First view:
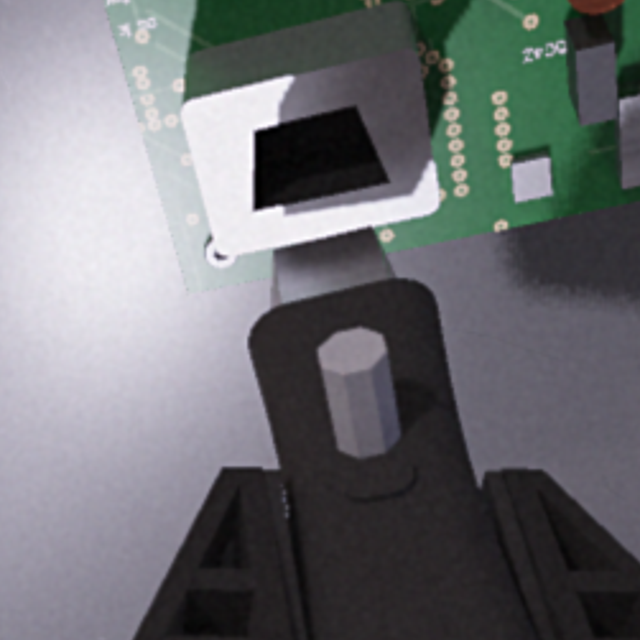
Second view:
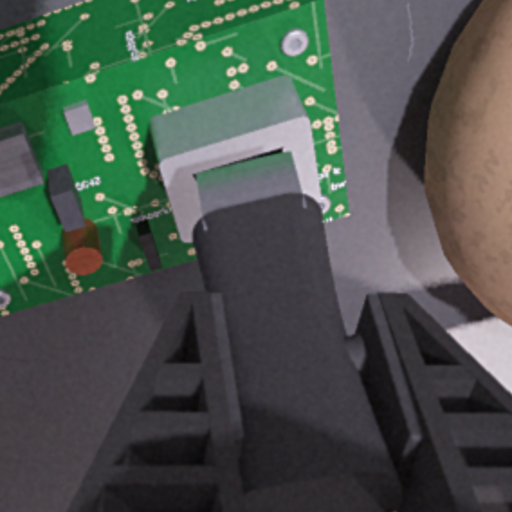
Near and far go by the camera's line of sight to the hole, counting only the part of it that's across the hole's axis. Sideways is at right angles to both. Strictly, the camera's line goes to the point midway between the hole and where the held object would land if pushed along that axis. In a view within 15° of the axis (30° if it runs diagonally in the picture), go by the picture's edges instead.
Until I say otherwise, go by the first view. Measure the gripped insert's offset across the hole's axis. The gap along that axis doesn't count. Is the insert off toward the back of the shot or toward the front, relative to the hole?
Toward the back
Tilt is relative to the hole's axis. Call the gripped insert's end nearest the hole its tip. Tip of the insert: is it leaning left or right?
Left.
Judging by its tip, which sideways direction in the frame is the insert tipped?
Left
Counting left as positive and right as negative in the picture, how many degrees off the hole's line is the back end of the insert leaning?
-5°
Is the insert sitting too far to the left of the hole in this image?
No
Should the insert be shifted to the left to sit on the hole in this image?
Yes
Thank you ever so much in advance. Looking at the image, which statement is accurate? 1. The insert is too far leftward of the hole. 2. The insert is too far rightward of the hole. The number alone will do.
2
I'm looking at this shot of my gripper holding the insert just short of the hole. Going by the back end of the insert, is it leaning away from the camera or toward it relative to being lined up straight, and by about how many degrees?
Away from the camera, 3°
